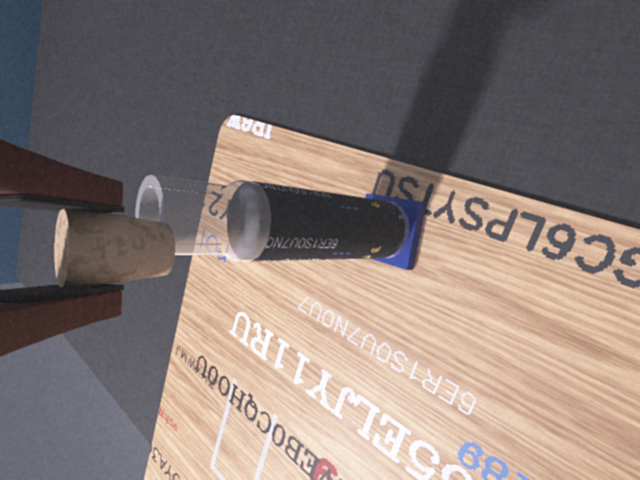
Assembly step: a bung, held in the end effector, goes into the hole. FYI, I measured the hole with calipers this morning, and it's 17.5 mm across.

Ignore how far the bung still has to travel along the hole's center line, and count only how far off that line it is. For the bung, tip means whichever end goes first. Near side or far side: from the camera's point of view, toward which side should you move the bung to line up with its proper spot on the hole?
Far side
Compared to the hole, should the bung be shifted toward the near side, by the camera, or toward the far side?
Toward the far side, 14 mm.
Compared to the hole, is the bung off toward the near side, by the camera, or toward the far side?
Toward the near side, 14 mm.
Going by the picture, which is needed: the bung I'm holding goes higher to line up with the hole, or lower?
higher
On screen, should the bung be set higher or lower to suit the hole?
higher
